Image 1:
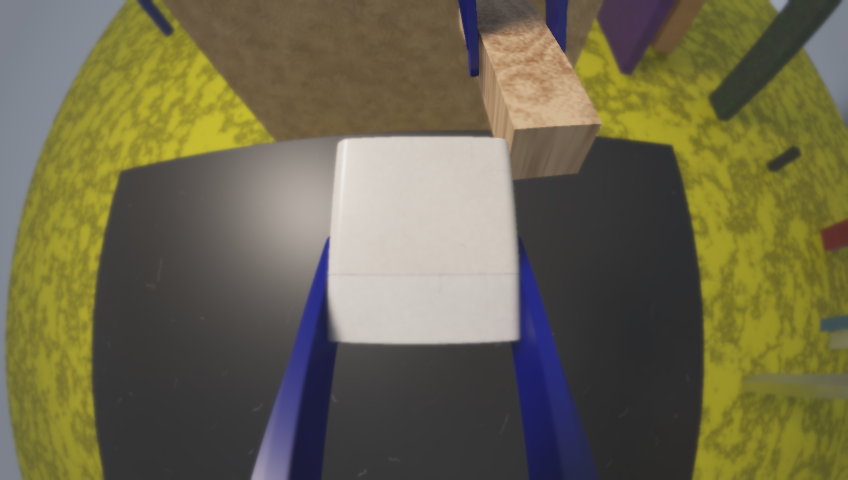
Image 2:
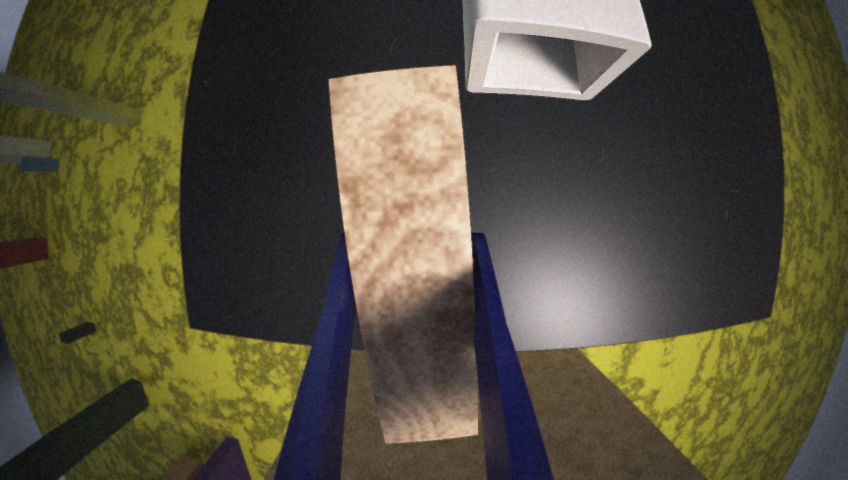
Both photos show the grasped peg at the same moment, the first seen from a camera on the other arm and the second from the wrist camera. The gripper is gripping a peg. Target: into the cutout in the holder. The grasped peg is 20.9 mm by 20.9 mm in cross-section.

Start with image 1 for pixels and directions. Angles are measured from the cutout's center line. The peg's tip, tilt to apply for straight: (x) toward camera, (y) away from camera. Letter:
y

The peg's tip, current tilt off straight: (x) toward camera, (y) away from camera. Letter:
x

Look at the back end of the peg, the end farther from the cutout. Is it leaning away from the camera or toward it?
Away

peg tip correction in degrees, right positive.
-7

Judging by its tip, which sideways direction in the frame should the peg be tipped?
Left

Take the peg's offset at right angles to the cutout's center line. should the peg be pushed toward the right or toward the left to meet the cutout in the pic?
toward the left

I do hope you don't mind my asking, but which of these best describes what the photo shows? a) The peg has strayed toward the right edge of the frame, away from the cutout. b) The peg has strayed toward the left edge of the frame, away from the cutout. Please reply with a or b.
a
